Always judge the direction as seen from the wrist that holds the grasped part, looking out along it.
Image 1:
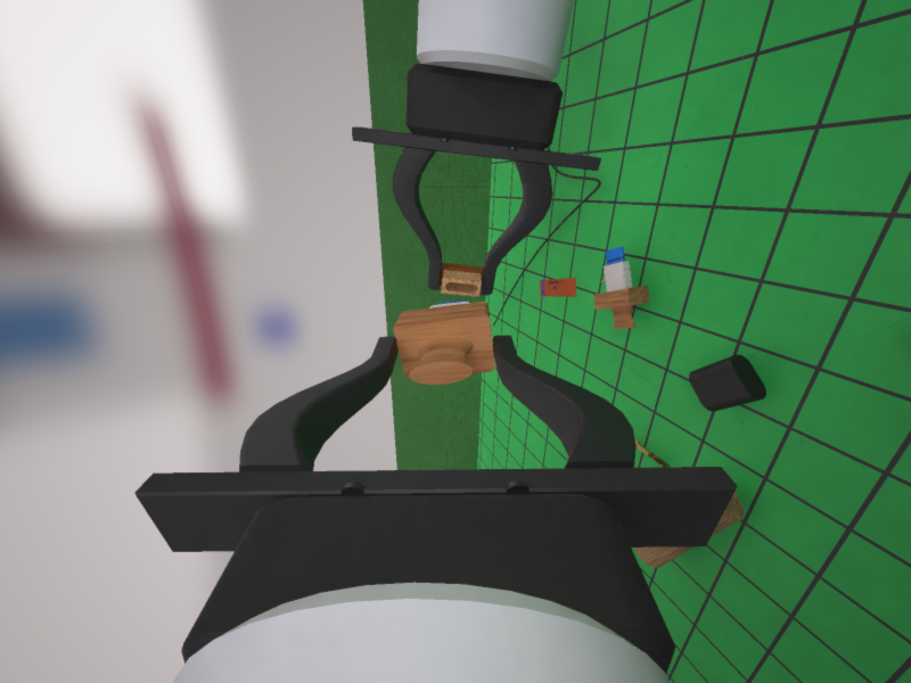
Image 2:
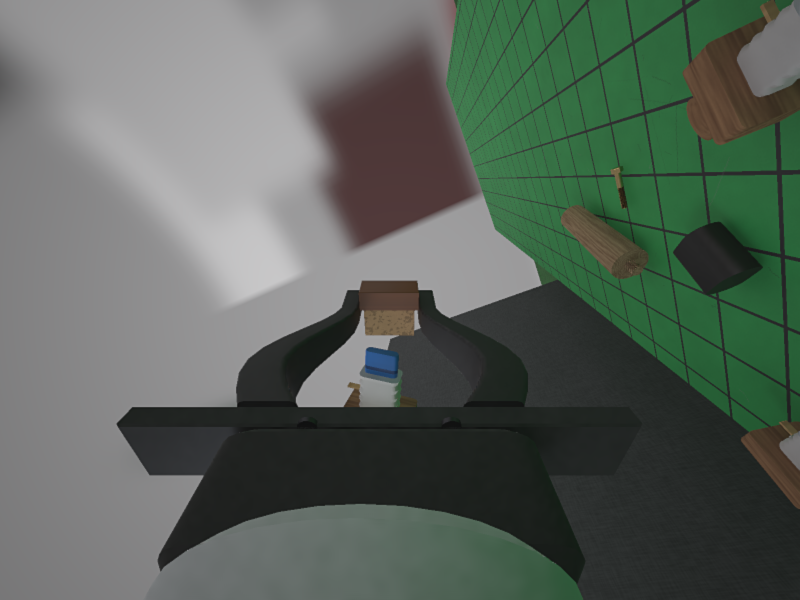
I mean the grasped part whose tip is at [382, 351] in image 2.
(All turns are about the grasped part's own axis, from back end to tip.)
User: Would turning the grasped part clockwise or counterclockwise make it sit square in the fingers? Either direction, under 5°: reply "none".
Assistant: clockwise
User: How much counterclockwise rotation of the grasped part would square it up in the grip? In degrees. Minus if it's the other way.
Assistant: -8
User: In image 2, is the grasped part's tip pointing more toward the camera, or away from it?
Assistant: toward
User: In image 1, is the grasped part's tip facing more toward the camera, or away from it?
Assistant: away
